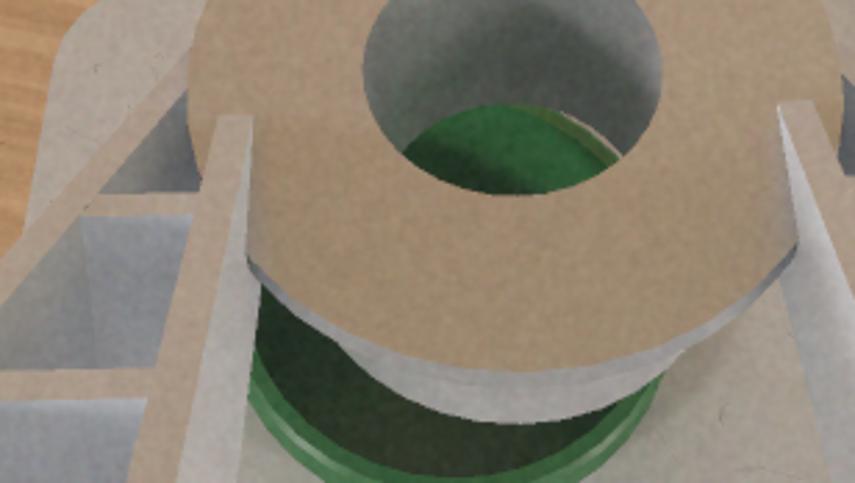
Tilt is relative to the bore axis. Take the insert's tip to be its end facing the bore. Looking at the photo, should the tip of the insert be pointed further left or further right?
It should be pointed further left.
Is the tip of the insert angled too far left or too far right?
Too far right
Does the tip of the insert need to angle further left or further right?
Further left
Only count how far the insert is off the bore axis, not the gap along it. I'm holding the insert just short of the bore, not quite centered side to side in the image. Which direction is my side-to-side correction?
Leftward.
